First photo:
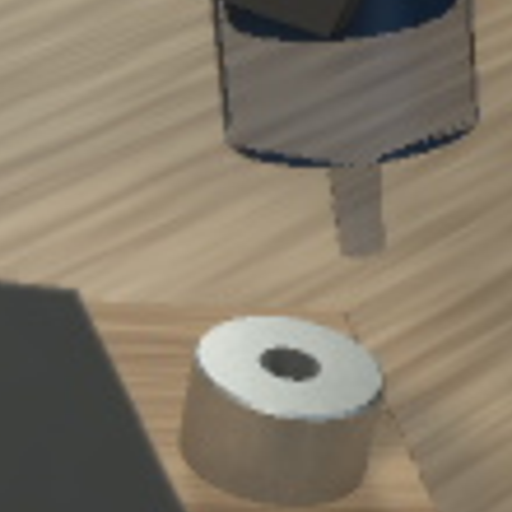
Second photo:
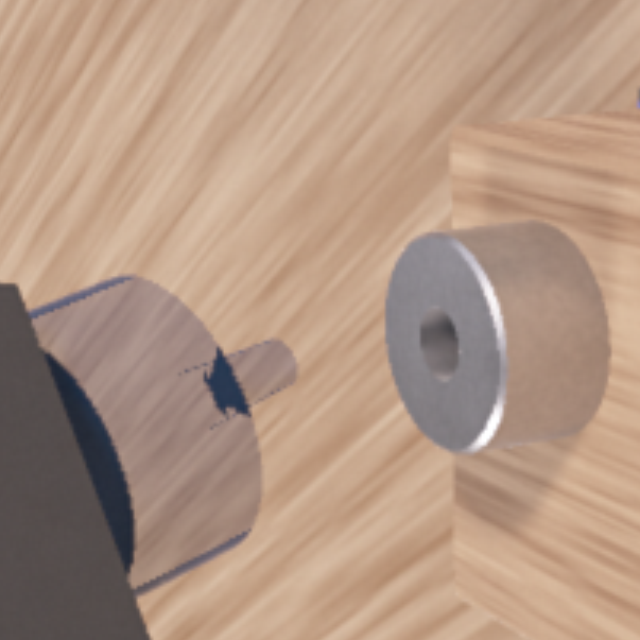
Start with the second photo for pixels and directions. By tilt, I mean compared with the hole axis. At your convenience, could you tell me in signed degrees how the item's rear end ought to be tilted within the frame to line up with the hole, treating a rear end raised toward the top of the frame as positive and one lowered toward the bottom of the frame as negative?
+13.4°
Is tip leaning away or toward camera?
away
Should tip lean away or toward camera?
toward
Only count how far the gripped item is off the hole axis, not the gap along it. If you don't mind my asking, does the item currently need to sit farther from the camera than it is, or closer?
closer
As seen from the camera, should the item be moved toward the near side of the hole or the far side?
near
